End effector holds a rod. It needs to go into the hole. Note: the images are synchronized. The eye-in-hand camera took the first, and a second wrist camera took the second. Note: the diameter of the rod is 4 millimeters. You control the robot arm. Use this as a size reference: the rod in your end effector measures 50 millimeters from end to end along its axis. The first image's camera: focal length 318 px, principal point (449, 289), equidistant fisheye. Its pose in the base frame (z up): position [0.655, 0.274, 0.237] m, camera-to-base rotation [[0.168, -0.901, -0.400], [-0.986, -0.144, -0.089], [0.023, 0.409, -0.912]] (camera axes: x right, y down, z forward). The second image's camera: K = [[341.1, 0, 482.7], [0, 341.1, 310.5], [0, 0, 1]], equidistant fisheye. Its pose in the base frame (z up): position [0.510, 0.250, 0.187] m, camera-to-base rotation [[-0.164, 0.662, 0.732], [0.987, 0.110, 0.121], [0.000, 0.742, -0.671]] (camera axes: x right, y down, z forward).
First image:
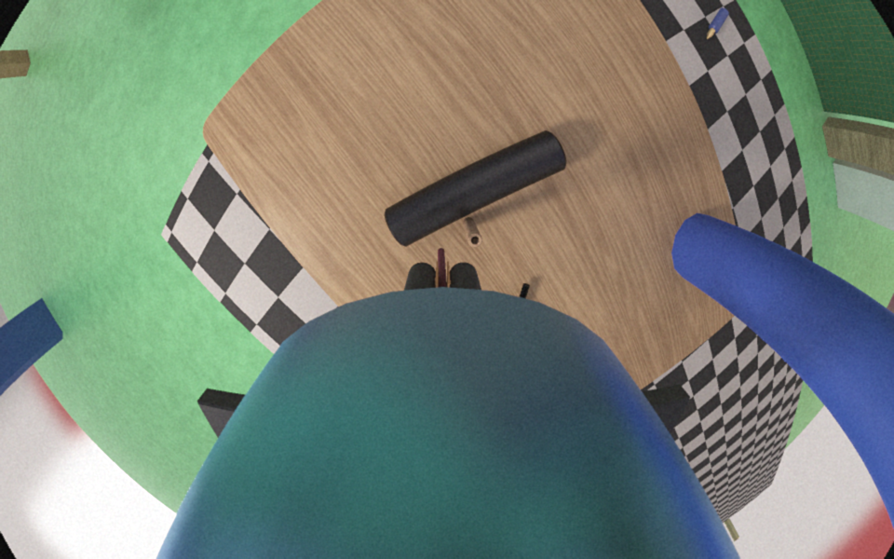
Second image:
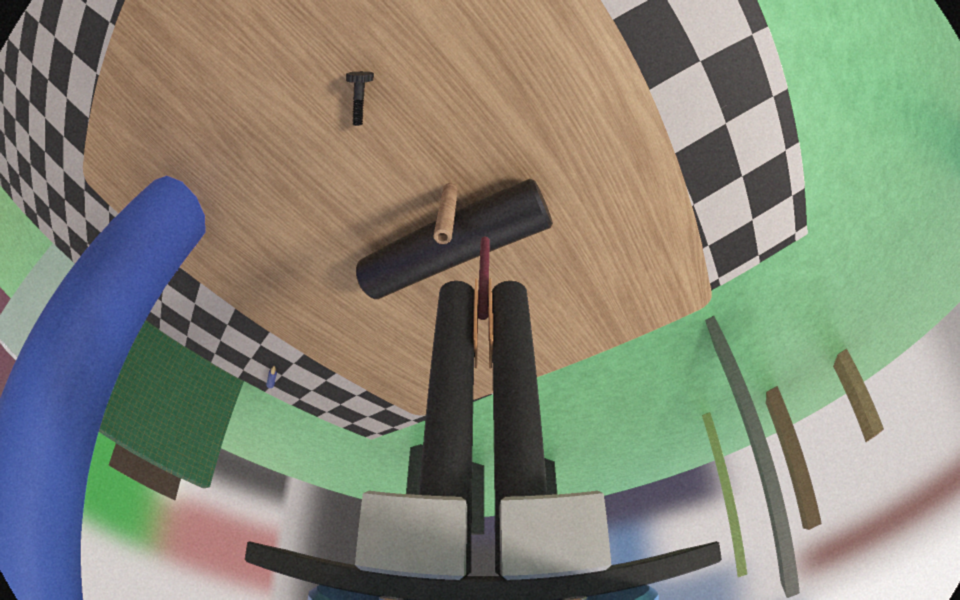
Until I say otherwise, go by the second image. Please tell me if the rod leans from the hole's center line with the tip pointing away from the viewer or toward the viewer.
away
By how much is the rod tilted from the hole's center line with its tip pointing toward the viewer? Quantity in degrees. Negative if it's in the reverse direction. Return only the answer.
-5
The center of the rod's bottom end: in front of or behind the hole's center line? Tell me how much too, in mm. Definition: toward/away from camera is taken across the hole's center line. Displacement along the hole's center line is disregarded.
in front, 6.2 mm
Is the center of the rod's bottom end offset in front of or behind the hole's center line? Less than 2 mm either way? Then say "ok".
in front
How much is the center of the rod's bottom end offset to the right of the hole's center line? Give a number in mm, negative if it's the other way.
20.2
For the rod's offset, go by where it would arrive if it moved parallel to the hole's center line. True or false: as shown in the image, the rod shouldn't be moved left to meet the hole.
False
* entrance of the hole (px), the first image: (475, 240)
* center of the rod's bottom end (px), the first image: (441, 250)
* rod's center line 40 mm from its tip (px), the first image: (442, 282)
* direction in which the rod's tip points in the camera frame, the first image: [-0.04, -0.49, 0.87]
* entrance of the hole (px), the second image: (442, 237)
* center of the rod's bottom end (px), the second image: (485, 240)
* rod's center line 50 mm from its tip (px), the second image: (482, 315)
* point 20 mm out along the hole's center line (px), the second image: (438, 263)
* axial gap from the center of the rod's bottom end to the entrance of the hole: 8.4 mm
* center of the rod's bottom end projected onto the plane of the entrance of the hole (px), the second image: (485, 229)
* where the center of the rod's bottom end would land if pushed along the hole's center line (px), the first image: (441, 246)
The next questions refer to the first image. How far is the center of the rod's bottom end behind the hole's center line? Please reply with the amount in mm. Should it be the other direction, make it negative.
0.4
